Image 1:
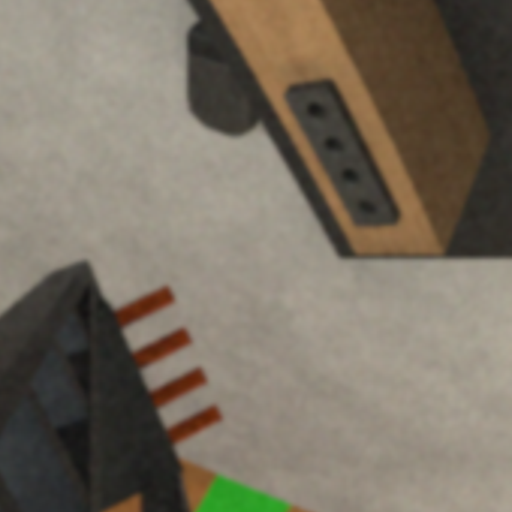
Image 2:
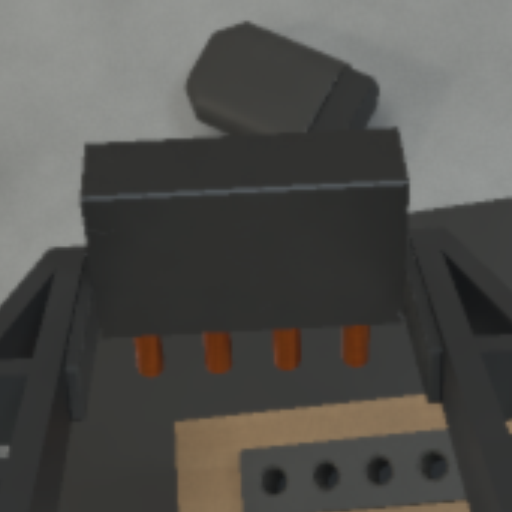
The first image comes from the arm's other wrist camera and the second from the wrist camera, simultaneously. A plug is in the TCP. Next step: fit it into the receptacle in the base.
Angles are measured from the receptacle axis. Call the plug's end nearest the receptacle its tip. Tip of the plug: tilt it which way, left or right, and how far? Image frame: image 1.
31° to the left
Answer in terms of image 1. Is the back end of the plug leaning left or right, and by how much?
Left, 31°
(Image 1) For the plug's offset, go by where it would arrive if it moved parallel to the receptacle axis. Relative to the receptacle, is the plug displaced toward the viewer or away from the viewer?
Away from the viewer
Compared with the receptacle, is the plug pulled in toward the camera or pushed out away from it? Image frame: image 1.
Pushed out
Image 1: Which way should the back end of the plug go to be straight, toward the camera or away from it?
Toward the camera, by 13°.
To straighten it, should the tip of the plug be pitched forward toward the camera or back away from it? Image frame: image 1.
The tip should be pitched back away from the camera.
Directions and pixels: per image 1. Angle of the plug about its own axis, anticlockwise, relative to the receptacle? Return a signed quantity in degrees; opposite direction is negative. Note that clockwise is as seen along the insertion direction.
4
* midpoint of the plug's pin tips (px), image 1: [195, 355]
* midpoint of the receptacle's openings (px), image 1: [342, 162]
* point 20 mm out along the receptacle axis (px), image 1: [300, 237]
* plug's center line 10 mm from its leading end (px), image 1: [142, 382]
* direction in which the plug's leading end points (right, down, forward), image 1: [0.89, -0.42, 0.20]
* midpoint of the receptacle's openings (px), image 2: [351, 473]
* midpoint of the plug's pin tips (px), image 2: [253, 361]
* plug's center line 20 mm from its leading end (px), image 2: [246, 238]
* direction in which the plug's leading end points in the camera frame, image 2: [0.05, 0.76, 0.65]
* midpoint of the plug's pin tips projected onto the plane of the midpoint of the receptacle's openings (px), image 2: [343, 420]
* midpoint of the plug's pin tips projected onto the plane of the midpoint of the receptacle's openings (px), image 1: [310, 167]
